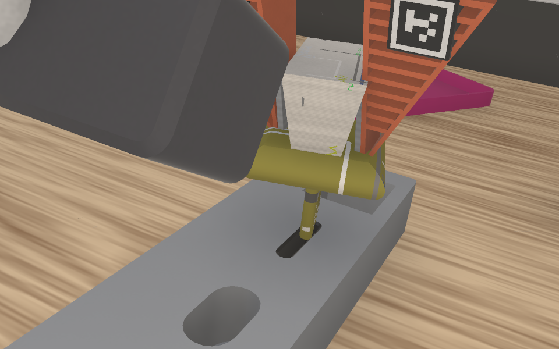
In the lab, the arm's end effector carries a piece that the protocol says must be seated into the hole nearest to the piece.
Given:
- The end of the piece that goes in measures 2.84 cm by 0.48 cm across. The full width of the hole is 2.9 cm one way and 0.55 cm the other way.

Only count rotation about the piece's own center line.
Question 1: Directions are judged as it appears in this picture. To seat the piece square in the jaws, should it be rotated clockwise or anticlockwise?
clockwise
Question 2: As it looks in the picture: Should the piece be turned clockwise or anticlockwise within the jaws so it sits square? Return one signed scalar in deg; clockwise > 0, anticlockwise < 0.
18
